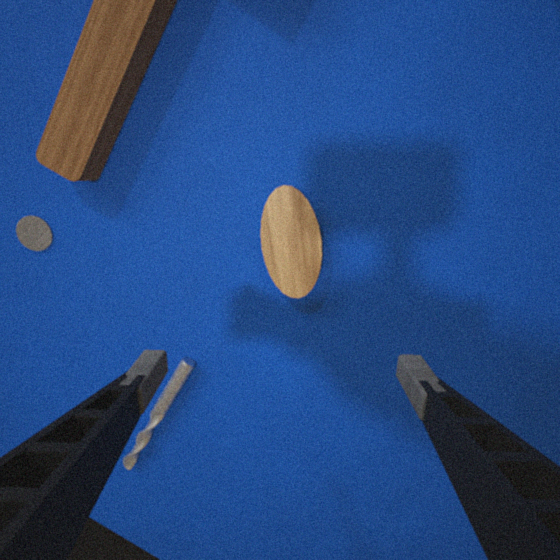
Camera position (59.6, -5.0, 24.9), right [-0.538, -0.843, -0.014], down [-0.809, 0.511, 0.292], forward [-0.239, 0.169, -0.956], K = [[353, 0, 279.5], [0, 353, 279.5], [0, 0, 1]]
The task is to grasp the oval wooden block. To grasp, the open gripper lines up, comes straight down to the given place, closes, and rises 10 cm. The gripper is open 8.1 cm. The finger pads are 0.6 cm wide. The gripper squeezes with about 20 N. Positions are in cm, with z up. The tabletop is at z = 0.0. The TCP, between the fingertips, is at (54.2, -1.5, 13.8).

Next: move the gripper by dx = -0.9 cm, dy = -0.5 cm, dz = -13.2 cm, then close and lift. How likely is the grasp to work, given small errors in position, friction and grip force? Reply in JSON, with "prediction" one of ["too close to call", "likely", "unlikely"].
{"prediction": "likely"}
